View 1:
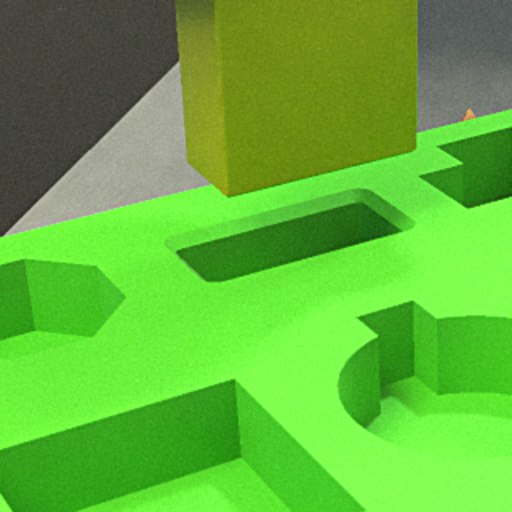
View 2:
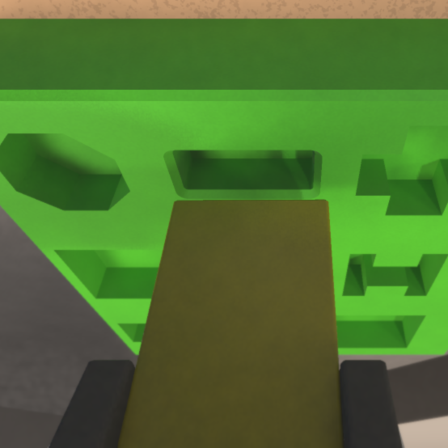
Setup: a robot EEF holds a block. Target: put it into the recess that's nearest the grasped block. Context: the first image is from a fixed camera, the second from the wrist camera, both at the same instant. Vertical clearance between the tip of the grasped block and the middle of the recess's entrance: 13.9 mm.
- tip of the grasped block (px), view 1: (302, 158)
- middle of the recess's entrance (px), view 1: (290, 233)
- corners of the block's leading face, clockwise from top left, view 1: (191, 165), (371, 122), (413, 151), (228, 198)
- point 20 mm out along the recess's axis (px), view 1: (284, 131)
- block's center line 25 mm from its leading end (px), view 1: (298, 25)
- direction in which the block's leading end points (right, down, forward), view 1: [0.02, 0.85, 0.53]
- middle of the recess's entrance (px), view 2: (245, 176)
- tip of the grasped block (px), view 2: (253, 216)
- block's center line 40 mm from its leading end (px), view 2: (240, 387)
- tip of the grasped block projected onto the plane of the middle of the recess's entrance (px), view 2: (257, 175)
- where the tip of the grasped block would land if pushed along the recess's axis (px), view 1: (306, 228)
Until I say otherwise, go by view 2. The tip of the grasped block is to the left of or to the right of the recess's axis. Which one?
right
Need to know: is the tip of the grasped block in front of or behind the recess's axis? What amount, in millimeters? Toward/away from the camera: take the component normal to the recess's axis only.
in front, 1 mm
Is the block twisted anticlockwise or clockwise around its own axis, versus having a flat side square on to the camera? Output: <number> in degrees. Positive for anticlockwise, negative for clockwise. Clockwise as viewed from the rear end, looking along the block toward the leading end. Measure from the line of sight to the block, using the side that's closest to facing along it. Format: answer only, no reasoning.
7
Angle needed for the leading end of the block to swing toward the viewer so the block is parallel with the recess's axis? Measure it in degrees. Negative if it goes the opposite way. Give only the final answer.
-2
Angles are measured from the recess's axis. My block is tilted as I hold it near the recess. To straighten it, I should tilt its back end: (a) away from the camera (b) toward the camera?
b
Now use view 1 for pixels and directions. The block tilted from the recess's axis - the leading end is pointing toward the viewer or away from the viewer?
away
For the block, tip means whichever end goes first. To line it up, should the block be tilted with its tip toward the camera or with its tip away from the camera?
Tilt it 2° with its tip toward the camera.
